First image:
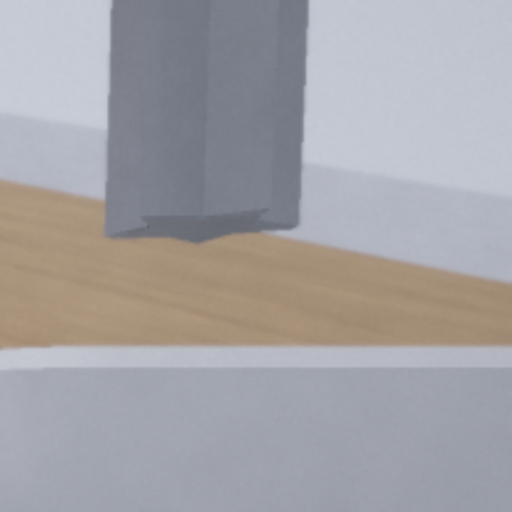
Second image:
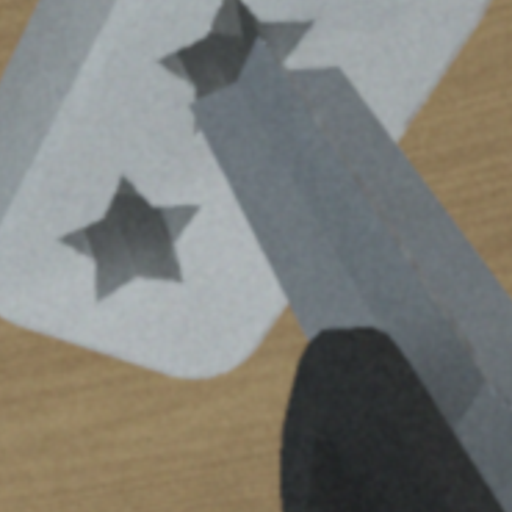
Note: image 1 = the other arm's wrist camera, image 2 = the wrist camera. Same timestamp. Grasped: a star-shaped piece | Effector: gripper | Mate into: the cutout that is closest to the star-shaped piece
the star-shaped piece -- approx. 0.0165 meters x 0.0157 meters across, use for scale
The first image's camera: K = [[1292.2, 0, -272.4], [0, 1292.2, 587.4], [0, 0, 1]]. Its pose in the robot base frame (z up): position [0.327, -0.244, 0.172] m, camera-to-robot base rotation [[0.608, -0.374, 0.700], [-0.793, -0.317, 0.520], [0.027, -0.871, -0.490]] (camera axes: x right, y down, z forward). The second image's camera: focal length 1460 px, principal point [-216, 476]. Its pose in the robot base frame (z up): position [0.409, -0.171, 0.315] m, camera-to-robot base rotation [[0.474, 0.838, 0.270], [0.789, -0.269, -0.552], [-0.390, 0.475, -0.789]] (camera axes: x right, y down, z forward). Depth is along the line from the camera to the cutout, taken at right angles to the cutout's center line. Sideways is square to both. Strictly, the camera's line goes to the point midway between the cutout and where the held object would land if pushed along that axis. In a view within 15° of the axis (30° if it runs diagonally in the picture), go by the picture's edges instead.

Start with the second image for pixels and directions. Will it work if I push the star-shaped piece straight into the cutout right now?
Yes. It's lined up and straight, so slide it straight in.
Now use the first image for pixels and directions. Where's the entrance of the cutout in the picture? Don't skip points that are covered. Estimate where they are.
[197, 361]
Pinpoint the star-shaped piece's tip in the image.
[200, 229]
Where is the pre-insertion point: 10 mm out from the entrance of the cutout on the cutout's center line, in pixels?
[201, 246]
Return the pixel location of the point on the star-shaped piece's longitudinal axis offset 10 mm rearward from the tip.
[205, 112]
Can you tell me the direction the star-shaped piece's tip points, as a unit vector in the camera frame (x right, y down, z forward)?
[0.00, 1.00, 0.10]
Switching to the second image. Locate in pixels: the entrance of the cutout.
[237, 65]
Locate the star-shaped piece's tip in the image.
[263, 106]
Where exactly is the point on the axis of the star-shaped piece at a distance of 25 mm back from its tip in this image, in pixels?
[328, 212]
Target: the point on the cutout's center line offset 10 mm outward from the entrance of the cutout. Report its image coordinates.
[258, 100]
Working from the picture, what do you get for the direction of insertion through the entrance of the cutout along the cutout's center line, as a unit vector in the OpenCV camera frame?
[0.01, -0.62, 0.79]
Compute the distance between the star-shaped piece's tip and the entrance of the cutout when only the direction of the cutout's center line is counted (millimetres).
11.5
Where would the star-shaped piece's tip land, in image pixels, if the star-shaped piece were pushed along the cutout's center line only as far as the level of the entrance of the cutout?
[239, 65]
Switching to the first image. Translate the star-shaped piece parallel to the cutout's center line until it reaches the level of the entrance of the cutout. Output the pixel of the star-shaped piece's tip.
[196, 361]
